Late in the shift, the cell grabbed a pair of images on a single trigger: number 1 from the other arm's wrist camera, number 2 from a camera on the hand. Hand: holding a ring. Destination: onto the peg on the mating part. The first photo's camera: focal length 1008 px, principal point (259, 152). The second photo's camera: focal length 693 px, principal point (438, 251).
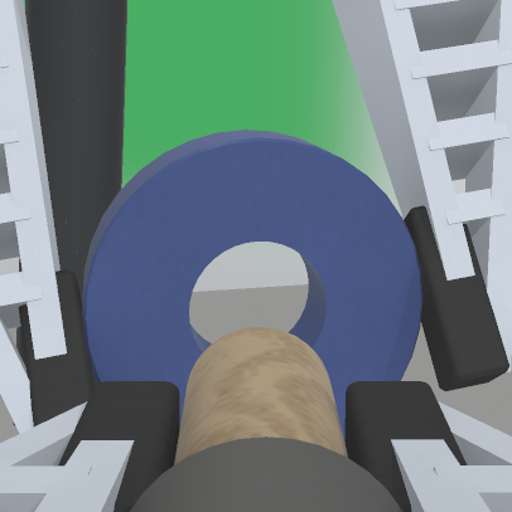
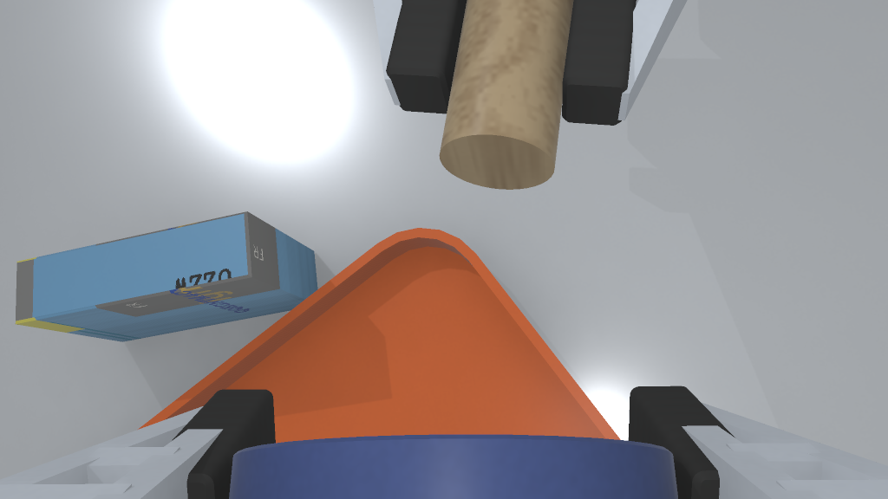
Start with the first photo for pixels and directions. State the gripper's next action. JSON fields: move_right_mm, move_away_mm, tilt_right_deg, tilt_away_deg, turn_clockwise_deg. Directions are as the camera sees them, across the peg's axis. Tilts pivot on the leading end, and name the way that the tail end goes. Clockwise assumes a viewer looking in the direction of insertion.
{"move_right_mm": -0.3, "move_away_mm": -1.1, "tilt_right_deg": 9, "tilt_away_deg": 0, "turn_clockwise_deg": 0}
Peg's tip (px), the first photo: (259, 397)
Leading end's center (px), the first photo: (258, 309)
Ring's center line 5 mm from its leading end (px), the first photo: (250, 297)
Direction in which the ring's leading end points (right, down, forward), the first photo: [0.18, 0.13, -0.98]
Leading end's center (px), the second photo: (451, 457)
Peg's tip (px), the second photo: (496, 164)
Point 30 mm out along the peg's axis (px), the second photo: (451, 473)
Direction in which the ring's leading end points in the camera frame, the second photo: [0.00, -0.93, 0.36]
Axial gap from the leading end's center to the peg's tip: 28.6 mm
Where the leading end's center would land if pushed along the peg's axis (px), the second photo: (494, 169)
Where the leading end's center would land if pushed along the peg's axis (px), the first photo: (263, 411)
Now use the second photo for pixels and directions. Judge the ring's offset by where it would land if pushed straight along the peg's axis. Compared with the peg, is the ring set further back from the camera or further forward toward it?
Further back
